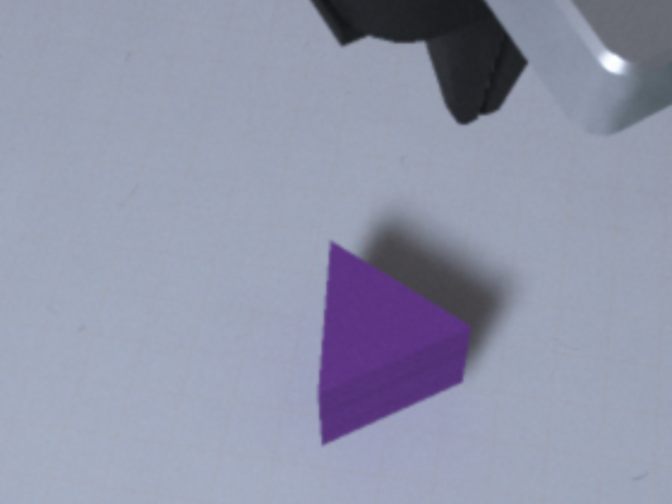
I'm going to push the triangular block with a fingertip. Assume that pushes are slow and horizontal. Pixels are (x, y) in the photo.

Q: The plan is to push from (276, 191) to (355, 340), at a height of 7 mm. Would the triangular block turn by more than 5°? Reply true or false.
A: false
